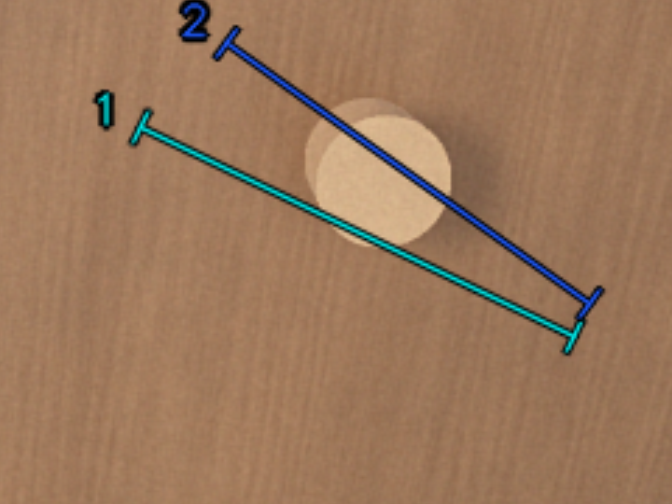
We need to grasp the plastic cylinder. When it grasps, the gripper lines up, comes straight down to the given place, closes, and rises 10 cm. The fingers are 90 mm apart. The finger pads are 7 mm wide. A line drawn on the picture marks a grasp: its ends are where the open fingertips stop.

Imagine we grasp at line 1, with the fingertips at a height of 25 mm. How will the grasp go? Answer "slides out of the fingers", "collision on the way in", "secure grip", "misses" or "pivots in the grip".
misses
